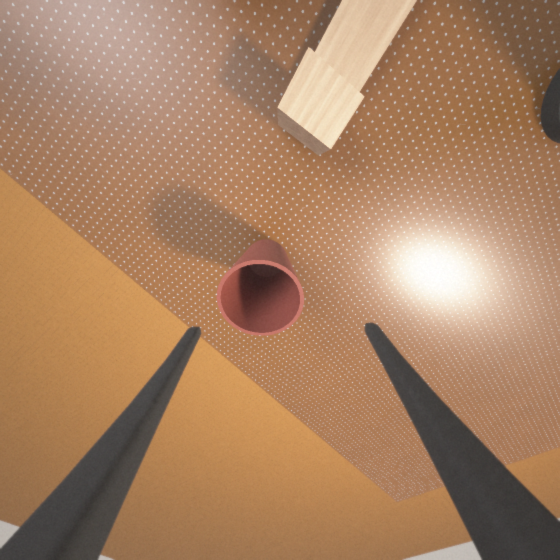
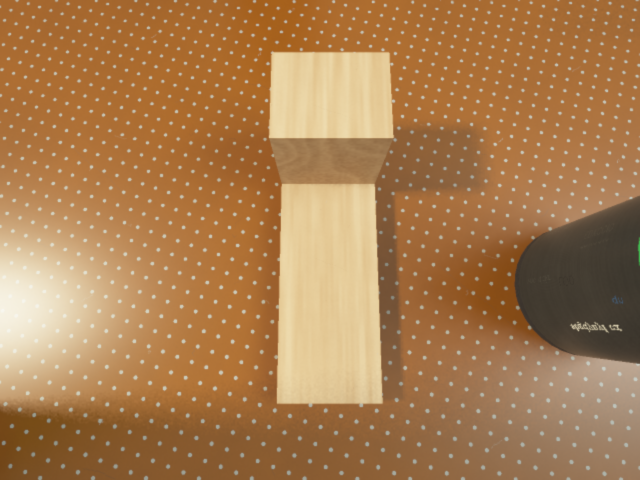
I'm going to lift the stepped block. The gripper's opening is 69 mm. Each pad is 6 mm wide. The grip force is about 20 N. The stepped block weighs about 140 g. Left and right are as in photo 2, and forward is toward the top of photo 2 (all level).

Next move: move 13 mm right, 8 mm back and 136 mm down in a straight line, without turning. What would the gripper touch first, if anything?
Nothing
